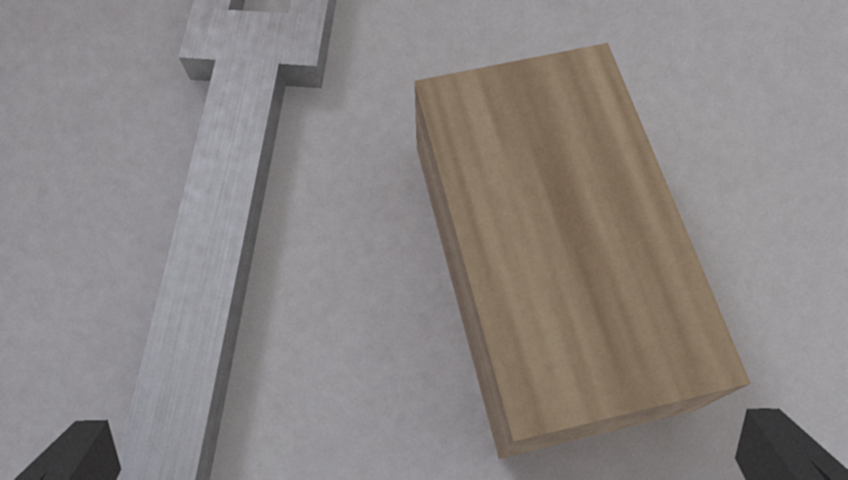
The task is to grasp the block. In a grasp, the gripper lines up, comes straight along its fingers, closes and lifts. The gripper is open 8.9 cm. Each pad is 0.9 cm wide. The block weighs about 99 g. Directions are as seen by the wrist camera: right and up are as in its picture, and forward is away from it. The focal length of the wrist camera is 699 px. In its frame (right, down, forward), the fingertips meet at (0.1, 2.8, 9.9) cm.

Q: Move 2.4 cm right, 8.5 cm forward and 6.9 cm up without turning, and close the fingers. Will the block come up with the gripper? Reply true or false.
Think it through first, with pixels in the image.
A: Open fingertips: (347, 86) and (685, 80)
Their height above the table: 3.1 cm
Way in: clear.
The fingers overlap it by 1.0 cm from their tips.
Width at the pads: 5.5 cm
Once gripped, the pads press on it about 10° from head-on.
Weight: about 99 g
Center of mass: (554, 245)
The pads can hold that.
Answer: true

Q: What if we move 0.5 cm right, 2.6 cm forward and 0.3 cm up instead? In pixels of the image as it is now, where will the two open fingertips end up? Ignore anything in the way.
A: (207, 384) and (704, 376)

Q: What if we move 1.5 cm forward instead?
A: (154, 418) and (700, 409)

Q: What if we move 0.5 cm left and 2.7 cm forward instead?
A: (152, 401) and (645, 393)

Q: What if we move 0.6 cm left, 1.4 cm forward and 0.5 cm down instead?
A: (118, 448) and (665, 439)
